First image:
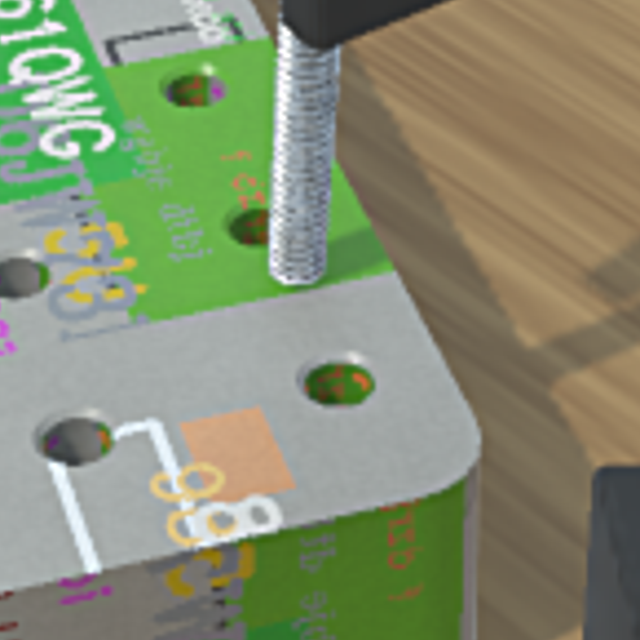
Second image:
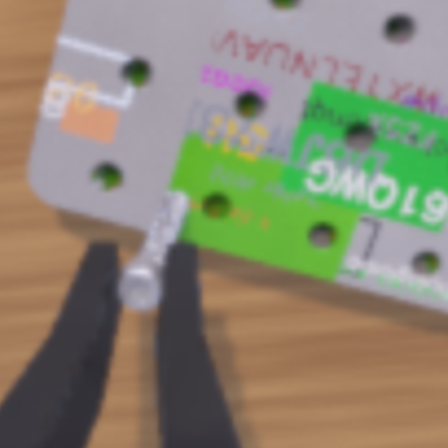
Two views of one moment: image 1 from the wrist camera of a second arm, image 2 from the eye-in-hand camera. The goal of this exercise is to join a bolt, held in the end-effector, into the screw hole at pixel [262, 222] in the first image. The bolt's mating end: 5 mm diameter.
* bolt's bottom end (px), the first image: (296, 267)
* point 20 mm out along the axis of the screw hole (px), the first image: (255, 25)
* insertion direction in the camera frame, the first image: [0.03, 0.75, 0.66]
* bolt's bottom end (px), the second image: (176, 201)
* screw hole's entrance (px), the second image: (216, 208)
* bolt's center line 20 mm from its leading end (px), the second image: (157, 246)
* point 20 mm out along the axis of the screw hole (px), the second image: (214, 252)
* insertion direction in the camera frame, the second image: [0.00, -0.42, 0.91]
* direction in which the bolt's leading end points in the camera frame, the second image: [0.11, -0.41, 0.90]
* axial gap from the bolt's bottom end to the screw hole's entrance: 1 mm
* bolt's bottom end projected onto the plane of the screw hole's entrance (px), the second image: (176, 200)
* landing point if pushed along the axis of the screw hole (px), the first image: (296, 275)
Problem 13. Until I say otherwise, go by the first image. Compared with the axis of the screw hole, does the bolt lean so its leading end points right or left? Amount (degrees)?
4 degrees left
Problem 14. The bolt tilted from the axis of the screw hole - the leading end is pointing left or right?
left
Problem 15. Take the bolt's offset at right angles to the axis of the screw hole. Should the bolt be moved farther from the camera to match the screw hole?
Yes
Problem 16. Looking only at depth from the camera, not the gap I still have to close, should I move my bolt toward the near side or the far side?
Toward the far side.
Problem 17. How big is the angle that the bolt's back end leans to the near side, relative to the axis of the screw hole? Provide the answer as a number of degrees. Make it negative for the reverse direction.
5
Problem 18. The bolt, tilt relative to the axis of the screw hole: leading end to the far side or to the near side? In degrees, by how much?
5 degrees to the far side
